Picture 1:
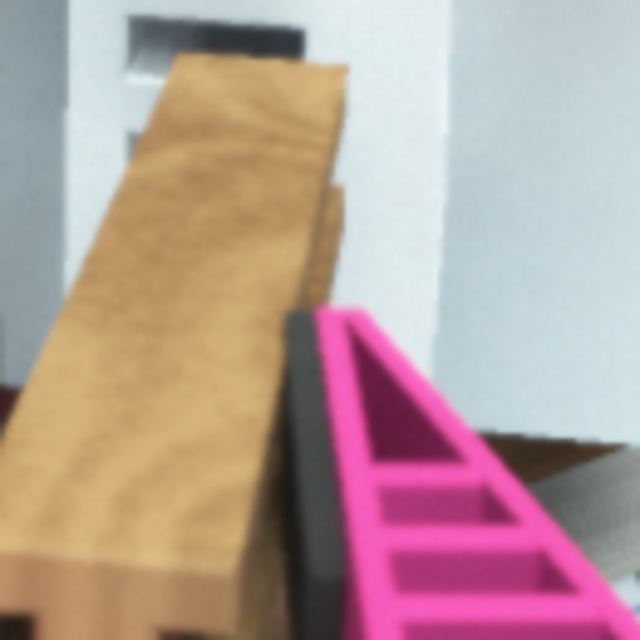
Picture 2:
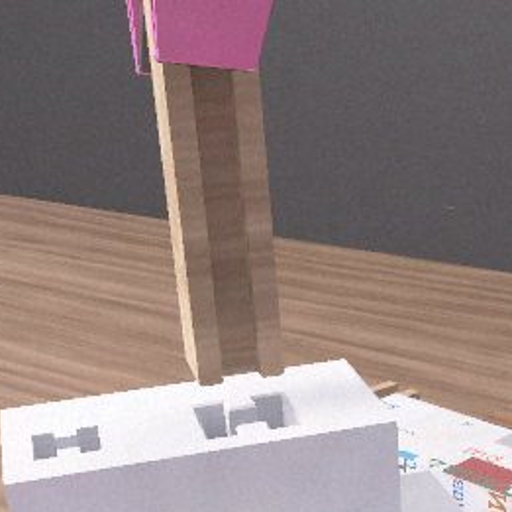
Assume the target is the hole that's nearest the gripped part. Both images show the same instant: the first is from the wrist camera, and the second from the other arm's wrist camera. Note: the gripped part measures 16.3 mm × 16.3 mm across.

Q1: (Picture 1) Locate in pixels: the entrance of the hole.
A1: (212, 111)
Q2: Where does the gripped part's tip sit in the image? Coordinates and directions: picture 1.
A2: (261, 139)
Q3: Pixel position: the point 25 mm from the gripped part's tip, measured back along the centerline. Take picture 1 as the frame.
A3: (226, 252)
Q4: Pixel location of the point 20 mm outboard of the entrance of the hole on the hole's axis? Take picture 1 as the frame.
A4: (182, 192)
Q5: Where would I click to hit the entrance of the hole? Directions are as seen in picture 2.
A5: (246, 414)
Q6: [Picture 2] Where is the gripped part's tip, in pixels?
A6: (234, 368)
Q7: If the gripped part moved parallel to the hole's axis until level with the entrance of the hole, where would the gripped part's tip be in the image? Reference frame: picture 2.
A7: (238, 404)
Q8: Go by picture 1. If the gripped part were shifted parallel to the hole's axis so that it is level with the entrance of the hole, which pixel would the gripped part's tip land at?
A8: (270, 111)
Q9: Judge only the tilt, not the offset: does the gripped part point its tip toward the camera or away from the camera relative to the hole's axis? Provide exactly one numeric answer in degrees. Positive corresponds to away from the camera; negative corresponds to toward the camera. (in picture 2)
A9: 0
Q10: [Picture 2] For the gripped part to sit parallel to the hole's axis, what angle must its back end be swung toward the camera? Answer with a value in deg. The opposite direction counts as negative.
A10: 0
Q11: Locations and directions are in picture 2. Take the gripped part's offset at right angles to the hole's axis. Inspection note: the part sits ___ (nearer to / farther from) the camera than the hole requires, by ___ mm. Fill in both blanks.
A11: Farther from, 5.6 mm
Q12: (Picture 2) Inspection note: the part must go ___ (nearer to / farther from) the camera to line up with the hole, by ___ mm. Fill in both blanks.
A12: Nearer to, 5.6 mm
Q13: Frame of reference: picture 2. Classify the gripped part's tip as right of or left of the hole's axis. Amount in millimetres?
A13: Left, 1.4 mm
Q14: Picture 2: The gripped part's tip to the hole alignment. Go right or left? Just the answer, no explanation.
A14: Right
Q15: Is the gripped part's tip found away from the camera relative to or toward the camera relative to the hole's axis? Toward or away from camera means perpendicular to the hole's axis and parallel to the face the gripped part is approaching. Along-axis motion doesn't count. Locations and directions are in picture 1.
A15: Toward
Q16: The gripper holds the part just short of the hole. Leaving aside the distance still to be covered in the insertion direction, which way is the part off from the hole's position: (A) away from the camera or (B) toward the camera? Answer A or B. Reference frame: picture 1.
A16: B
